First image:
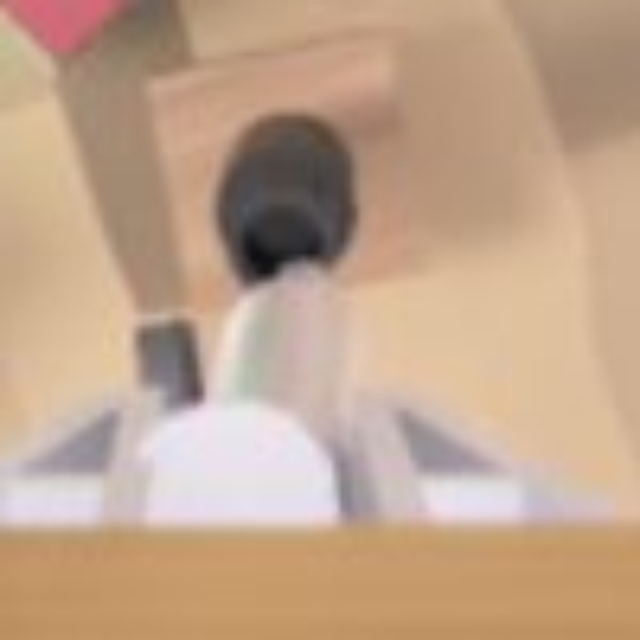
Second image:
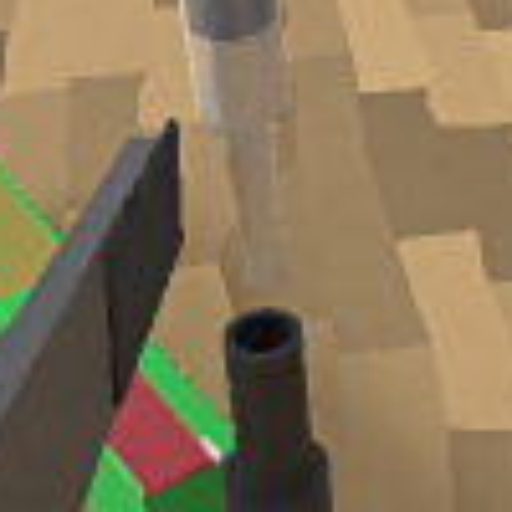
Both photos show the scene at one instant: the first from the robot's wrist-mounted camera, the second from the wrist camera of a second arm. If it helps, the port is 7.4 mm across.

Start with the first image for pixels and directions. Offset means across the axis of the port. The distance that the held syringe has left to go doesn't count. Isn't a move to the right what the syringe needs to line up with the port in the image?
No
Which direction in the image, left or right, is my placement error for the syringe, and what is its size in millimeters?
Right, 2.0 mm
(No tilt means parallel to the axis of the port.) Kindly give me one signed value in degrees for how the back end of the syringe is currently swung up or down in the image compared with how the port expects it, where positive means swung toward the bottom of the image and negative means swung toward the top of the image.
+2°
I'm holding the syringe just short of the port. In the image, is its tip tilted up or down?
Up
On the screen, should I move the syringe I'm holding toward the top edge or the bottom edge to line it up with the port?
top
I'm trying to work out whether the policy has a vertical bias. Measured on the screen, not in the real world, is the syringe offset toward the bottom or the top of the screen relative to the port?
Bottom
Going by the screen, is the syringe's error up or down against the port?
The error is down on the screen.
